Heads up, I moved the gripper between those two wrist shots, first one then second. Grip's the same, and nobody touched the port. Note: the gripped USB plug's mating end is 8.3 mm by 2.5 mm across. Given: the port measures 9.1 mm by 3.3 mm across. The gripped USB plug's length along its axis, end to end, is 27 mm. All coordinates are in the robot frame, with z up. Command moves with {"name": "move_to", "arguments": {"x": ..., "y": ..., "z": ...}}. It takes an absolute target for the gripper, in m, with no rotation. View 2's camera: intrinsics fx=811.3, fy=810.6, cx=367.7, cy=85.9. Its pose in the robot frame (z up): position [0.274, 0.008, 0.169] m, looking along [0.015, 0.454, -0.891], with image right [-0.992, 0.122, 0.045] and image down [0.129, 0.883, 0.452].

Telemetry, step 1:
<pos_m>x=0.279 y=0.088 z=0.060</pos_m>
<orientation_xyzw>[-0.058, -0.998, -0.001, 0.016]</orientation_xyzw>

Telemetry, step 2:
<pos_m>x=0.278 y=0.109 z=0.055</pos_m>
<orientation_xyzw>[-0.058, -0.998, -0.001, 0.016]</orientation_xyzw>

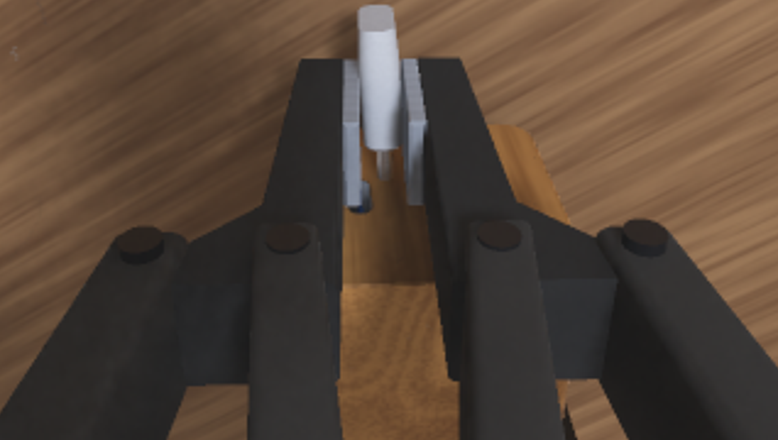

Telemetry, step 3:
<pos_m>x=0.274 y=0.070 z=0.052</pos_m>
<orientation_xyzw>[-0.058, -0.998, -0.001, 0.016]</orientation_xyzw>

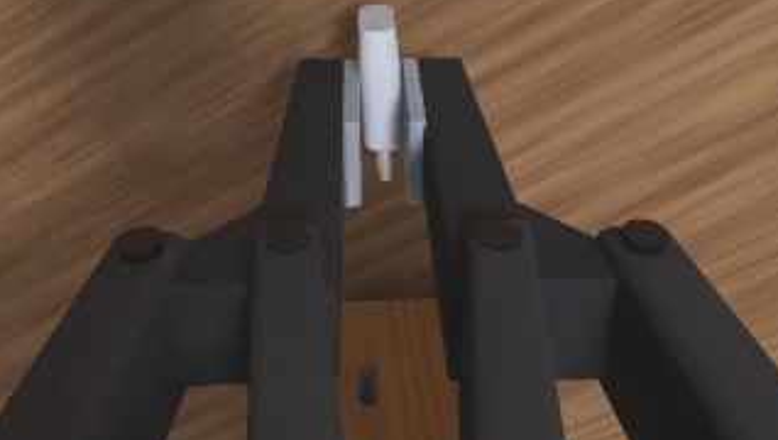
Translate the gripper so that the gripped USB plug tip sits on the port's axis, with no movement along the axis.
{"name": "move_to", "arguments": {"x": 0.278, "y": 0.070, "z": 0.060}}
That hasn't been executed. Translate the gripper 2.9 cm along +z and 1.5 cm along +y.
{"name": "move_to", "arguments": {"x": 0.274, "y": 0.085, "z": 0.081}}
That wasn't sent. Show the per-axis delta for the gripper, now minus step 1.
x=-0.005 y=-0.018 z=-0.008
